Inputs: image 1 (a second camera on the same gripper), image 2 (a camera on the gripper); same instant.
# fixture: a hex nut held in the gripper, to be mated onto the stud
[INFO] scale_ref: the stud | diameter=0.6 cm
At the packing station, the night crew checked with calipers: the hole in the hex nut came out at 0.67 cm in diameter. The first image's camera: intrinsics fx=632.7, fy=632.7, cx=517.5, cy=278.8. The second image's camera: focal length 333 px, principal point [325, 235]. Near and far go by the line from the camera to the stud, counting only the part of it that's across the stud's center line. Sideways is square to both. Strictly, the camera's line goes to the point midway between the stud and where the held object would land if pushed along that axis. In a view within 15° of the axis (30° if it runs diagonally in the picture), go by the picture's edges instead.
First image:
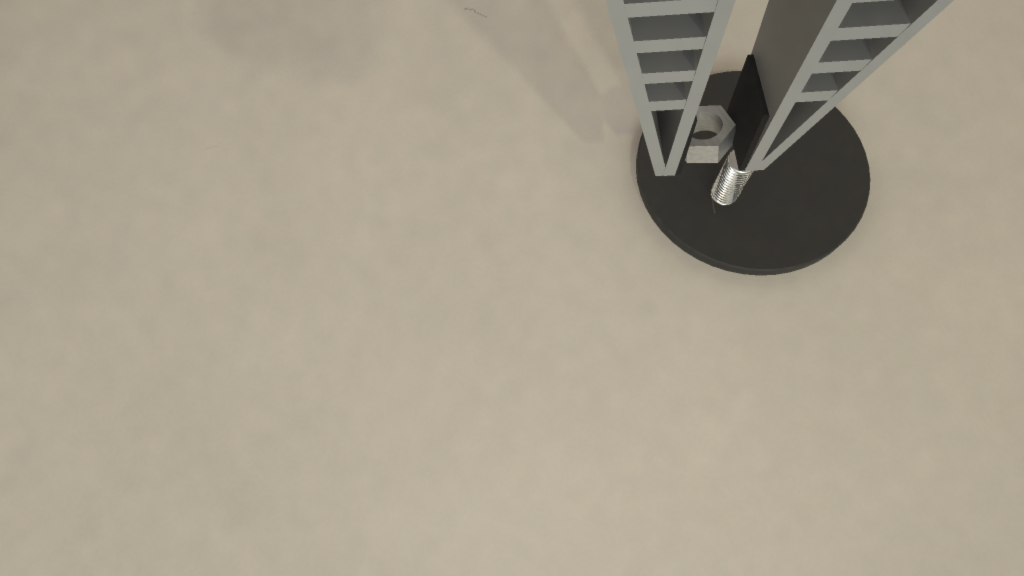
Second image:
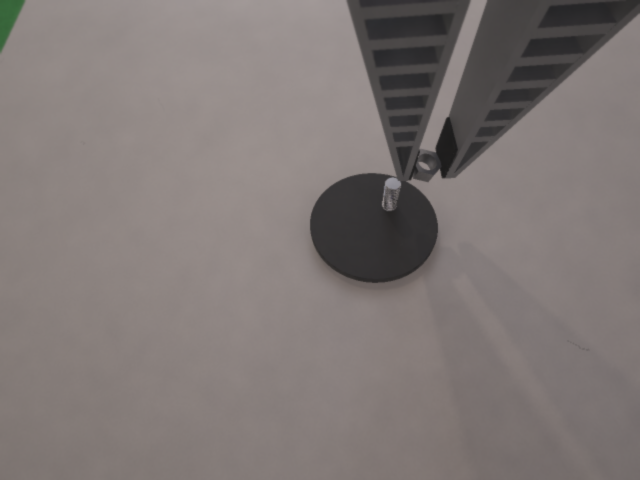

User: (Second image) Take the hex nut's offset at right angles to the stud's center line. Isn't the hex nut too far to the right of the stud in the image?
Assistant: Yes
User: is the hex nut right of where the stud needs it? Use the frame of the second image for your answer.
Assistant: yes
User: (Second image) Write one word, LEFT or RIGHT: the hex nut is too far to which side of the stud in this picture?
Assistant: RIGHT
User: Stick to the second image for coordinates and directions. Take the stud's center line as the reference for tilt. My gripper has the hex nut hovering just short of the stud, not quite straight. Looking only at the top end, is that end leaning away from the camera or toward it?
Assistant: Toward the camera.
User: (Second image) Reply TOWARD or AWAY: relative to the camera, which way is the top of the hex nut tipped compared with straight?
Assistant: TOWARD
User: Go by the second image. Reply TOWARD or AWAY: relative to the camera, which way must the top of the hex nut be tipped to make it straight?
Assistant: AWAY
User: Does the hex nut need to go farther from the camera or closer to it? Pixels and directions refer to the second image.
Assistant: Closer to the camera, by 2.8 mm.
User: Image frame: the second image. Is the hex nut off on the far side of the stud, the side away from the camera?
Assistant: Yes
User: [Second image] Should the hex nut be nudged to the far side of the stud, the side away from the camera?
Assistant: No
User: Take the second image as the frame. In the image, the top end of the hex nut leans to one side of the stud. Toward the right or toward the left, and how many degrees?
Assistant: Toward the right, 14.0°
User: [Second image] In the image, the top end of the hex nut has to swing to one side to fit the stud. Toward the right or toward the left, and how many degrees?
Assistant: Toward the left, 14.0°
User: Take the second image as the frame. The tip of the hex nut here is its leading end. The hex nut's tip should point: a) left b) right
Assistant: b
